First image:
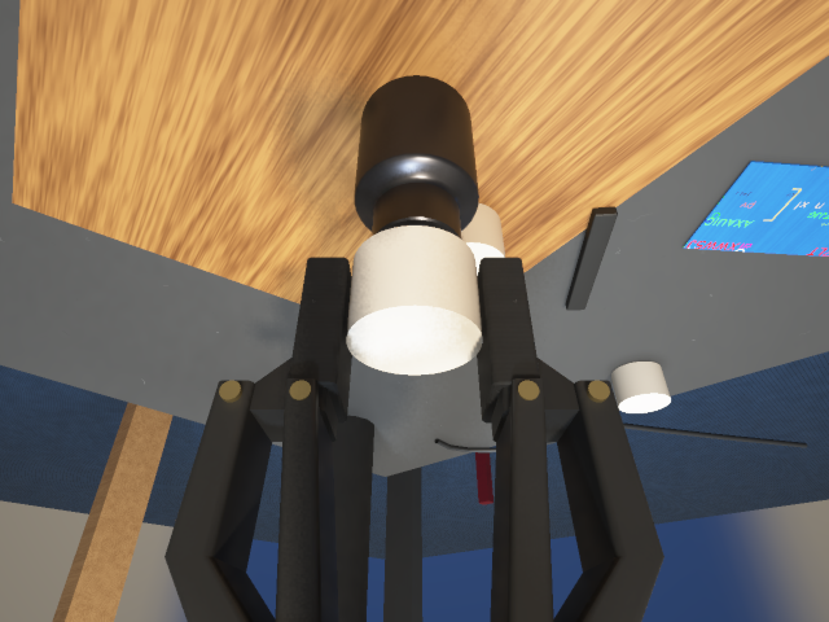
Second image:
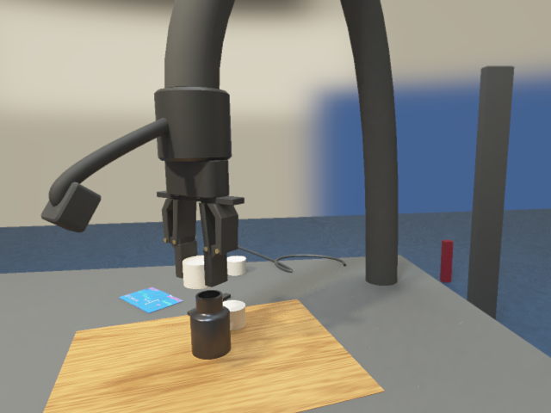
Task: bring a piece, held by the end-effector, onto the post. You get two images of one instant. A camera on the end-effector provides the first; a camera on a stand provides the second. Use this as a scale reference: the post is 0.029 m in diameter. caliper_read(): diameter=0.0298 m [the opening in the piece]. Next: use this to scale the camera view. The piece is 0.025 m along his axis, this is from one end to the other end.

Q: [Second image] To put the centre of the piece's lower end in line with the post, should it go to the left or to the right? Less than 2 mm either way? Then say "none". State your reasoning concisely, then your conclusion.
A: Leading end at x=200, y=283, post at x=209, y=294
Gap along the axis ≈ 16.1 mm
Pushed straight on, it lands at x=201, y=297
Its miss has a component of 7.7 px to the left
Scale that way ≈ 0.96 px/mm
Offset = 7.7 / 0.96 = 8.0 mm
Final answer: Right
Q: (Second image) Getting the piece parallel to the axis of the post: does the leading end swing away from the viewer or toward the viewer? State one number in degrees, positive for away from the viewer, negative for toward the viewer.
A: 0
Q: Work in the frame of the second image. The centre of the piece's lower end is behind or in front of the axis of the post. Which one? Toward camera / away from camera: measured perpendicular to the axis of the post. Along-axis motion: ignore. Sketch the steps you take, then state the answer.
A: The second image: leading end at x=200, y=283, post at x=209, y=294
The first image: leading end at x=414, y=267, post at x=416, y=250
Let g be the gap along the axis, d the offset away from the second image's camera, and s the offset to the right in the second image
s ≈ -8.0 mm
In the second image it looks 12.1 mm out along the axis: 0.93 g + 0.36 d = 12.1
In the first image it looks -0.7 mm across the axis (right is positive): 0.75 d - 0.66 s = -0.7
Solving: g = 16.1 mm, d = -8.0 mm
Final answer: In front
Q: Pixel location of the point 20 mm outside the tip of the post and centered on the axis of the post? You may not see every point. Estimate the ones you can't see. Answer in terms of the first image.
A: x=416, y=301
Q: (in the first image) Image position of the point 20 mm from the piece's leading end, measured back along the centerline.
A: x=414, y=327
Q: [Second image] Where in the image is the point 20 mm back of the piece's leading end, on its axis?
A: x=199, y=264
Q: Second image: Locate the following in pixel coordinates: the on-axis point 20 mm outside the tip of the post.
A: x=208, y=276
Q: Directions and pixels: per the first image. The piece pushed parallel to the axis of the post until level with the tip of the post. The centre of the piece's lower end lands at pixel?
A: x=414, y=225
